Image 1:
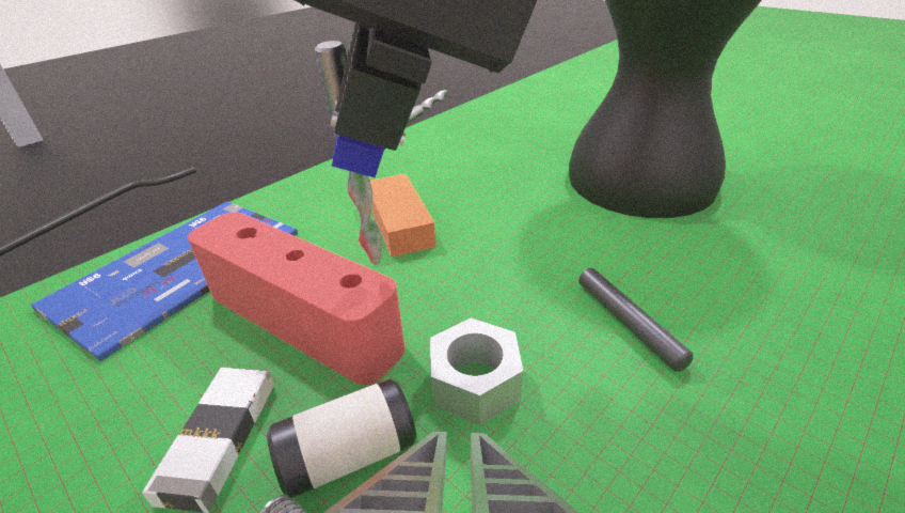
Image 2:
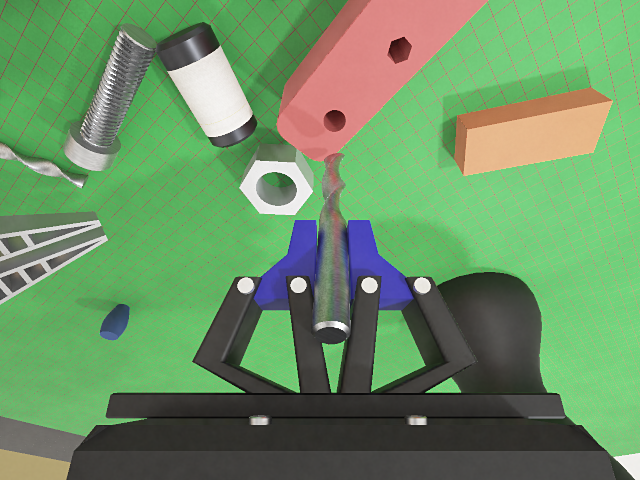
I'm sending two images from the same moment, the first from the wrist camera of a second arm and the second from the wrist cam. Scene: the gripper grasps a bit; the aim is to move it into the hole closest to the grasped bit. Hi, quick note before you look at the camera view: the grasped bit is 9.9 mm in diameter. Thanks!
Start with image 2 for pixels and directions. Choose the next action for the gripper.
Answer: Swing the bit's rear end 2.2° to the right and 2.0° away from the viewer, pivoting on its leading end. Shift the bit 1 mm to the right and 12 mm toward the viewer. Then guide it straight in.
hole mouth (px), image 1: [350, 281]
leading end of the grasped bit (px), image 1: [374, 258]
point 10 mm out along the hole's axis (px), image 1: [347, 263]
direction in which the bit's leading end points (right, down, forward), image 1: [0.06, 0.77, 0.63]
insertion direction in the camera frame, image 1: [0.04, 0.80, 0.60]
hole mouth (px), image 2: [334, 121]
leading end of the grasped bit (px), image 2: [334, 158]
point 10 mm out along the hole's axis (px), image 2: [335, 131]
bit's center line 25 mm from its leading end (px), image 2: [333, 188]
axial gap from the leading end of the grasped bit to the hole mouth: 11 mm
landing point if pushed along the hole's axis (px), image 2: [333, 145]
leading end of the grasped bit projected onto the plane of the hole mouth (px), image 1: [377, 278]

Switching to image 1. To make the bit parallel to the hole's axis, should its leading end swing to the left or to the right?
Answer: left

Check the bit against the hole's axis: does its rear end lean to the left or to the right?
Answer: left

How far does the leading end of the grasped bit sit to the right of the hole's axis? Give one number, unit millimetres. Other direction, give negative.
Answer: +12

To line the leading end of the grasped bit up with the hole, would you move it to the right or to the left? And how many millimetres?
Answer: left, 12 mm
